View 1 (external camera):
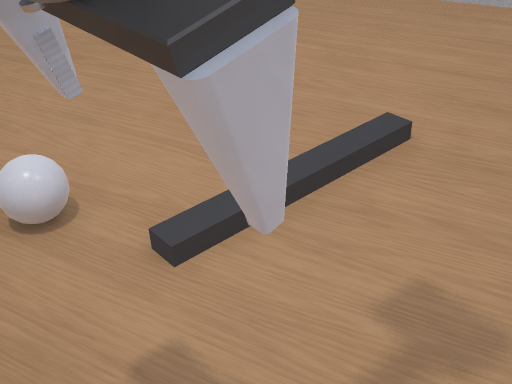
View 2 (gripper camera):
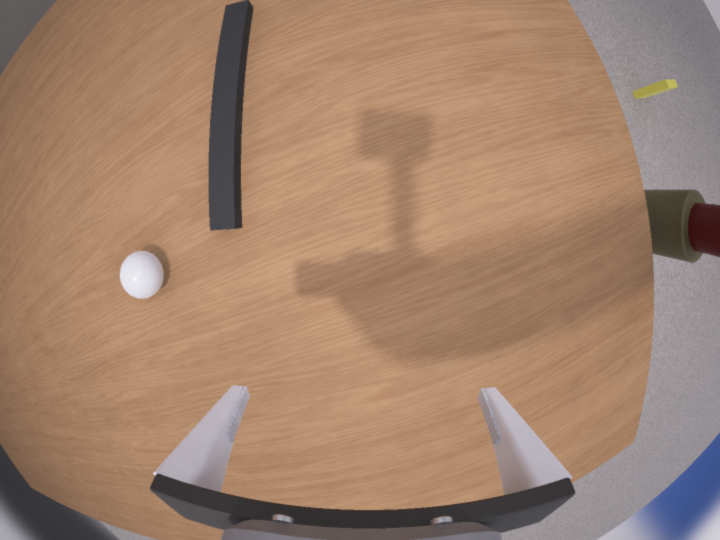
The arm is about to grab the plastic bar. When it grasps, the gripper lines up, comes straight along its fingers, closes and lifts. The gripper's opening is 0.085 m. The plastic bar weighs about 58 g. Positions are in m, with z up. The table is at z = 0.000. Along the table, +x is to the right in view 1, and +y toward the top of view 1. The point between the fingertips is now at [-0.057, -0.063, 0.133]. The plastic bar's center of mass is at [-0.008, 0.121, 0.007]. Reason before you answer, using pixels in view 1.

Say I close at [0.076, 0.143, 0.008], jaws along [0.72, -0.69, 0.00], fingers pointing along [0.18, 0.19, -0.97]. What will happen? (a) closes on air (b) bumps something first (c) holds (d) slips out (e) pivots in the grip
Open fingertips: [369, 135] and [483, 177]
Their height above the table: 0.008 m
Way in: a finger hits the plastic bar at [366, 130].
Answer: b
